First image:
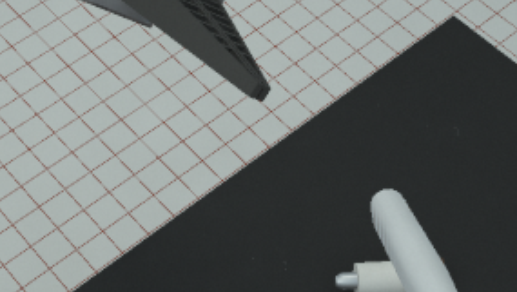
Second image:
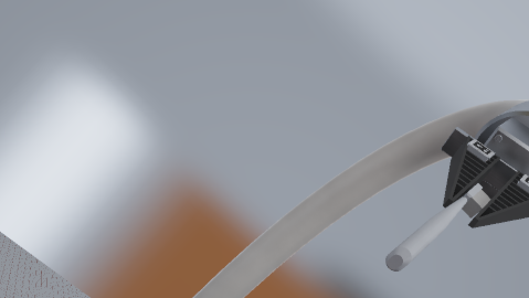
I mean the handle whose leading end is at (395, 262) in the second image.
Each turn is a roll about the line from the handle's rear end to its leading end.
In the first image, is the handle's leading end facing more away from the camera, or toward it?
away

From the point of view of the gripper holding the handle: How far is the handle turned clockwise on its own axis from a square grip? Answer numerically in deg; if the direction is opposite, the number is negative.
-11

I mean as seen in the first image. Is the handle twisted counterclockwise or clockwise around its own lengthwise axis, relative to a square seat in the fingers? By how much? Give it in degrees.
11° counterclockwise

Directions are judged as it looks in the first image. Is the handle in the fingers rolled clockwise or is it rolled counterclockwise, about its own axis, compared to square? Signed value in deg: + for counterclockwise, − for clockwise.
+11

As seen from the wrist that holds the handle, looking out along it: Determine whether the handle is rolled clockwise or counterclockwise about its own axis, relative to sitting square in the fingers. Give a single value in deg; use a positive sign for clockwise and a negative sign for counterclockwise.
-11
